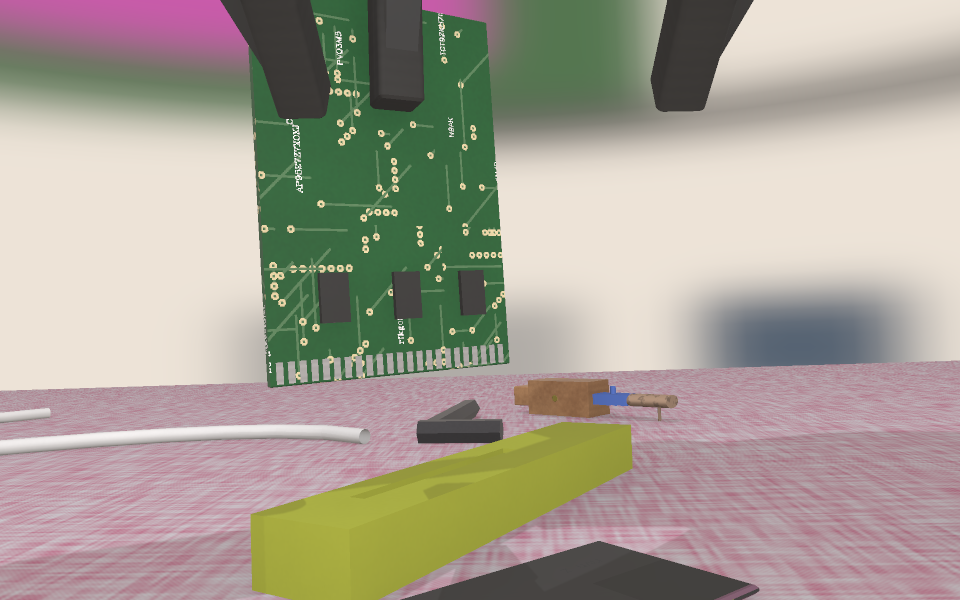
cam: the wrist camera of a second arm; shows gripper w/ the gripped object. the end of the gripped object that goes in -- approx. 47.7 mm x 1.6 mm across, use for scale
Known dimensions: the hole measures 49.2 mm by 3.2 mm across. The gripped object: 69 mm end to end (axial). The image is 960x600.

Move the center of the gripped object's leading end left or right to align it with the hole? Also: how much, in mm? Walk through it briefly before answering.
Bottom at (399, 374), hole at (444, 469)
Gap along the axis ≈ 18.5 mm
Pushed straight in, it lands at (403, 477)
Its miss has a component of 41.5 px left
Scale that way ≈ 5.45 px/mm
Offset = 41.5 / 5.45 = 7.6 mm
Answer: Right, 7.6 mm

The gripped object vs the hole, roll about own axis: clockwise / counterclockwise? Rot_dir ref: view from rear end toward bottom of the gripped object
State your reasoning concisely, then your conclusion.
Across its bottom, its midline runs from (271, 387) to (505, 363)
Matched to the hole, that would run from (305, 388) to (469, 364)
So it's rolled about 25° clockwise
Answer: Clockwise

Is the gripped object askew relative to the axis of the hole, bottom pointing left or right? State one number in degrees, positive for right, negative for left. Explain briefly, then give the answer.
Bottom at (399, 374)
30 mm back along its center line: (389, 210)
If it were straight, that would be at (394, 209)
The difference has a component of 5.2 px left
At about 5.51 px/mm, that's 5.2 / 5.51 = 0.9 mm
Its rear end leans asin(0.9 / 30) = 2° that way, so its bottom points right
Answer: 2

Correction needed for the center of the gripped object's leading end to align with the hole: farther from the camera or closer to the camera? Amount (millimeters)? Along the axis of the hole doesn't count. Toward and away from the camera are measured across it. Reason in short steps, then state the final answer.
Bottom at (399, 374), hole at (444, 469)
Gap along the axis ≈ 18.5 mm
Pushed straight in, it lands at (403, 477)
Its miss has a component of 5.9 px closer to the camera
Scale that way ≈ 1.06 px/mm
Offset = 5.9 / 1.06 = 5.6 mm
Answer: Farther, 5.6 mm

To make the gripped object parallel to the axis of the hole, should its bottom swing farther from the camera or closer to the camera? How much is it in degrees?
0°

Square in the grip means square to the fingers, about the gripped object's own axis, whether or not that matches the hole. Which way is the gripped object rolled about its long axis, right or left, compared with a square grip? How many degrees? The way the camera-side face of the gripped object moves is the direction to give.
Right, 10°
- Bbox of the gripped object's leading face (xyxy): [270, 363, 507, 387]
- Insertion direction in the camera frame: [0.04, 1.00, -0.04]
